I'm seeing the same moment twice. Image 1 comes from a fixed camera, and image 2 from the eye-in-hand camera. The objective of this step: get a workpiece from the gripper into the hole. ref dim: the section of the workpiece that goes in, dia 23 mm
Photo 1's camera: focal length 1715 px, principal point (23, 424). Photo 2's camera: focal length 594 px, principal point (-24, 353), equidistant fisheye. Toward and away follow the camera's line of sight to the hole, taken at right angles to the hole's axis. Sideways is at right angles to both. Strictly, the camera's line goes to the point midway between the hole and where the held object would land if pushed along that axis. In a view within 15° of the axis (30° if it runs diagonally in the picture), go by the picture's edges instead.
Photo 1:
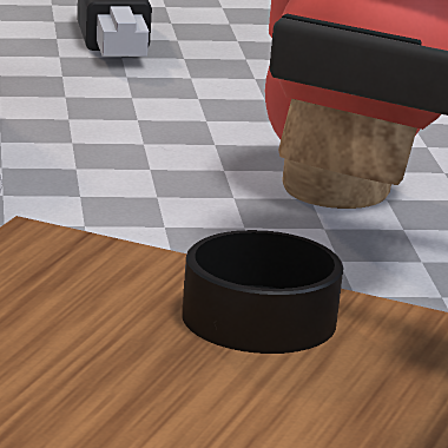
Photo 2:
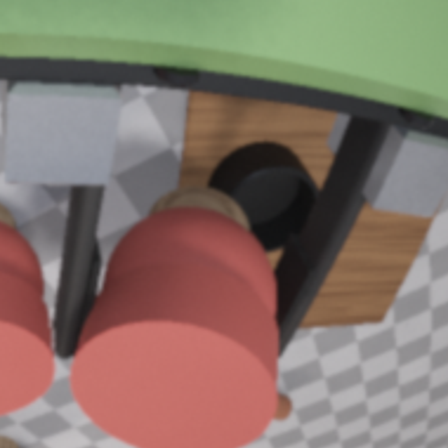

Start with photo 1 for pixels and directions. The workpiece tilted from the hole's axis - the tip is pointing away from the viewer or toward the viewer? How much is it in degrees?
toward, 18.2°

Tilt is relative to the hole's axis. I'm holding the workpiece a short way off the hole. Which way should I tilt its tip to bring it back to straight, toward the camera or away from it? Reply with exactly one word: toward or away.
away

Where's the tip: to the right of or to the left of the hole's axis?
right

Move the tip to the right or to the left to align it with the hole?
left

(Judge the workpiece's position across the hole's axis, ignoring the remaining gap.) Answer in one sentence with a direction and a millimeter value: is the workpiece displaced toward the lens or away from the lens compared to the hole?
It is displaced 20.3 mm away from the lens.

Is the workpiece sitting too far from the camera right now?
Yes
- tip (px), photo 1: (338, 170)
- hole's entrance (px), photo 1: (264, 259)
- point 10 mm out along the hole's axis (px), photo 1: (269, 206)
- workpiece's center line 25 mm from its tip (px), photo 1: (375, 32)
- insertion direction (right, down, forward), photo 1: [-0.02, 0.87, 0.49]
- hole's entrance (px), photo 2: (271, 213)
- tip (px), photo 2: (197, 228)
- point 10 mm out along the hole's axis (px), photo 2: (286, 241)
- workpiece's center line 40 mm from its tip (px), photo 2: (177, 366)
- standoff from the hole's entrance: 0.99 cm
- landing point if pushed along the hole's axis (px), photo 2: (186, 201)
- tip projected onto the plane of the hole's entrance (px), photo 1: (332, 221)
